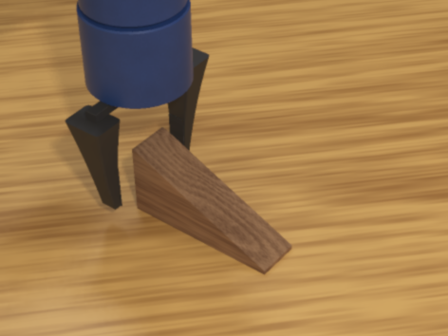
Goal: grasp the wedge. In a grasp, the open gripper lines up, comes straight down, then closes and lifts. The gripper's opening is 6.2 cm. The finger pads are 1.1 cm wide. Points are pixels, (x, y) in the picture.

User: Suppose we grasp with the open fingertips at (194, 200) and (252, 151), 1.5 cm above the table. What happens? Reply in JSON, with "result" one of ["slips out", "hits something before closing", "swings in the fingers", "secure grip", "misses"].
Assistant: {"result": "hits something before closing"}
